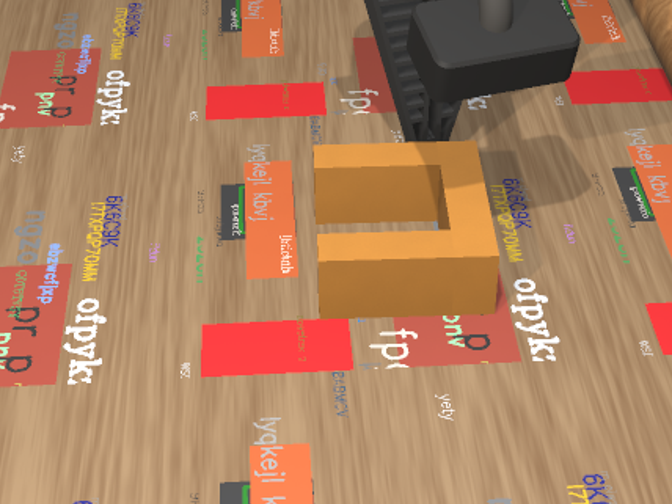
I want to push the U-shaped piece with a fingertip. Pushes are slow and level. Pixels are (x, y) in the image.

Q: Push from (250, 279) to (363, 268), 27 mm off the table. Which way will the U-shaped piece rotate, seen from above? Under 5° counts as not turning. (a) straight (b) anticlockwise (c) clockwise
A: b

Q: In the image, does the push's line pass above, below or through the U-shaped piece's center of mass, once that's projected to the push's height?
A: Below it

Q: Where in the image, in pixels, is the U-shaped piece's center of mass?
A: (416, 226)

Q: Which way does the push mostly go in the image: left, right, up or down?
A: right
